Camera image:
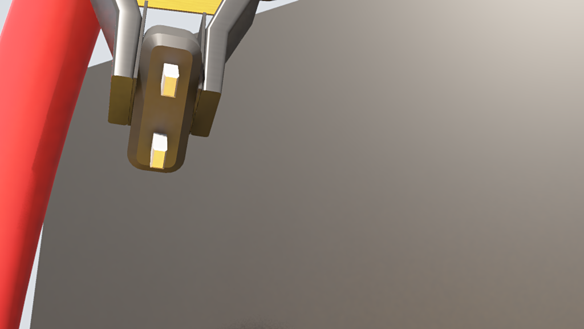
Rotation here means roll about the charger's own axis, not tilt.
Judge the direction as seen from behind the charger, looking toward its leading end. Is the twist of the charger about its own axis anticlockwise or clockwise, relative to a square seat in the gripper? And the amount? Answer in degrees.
0°

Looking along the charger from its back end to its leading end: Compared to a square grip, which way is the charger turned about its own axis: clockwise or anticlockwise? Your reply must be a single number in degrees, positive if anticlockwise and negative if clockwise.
0

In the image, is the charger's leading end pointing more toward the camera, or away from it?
toward
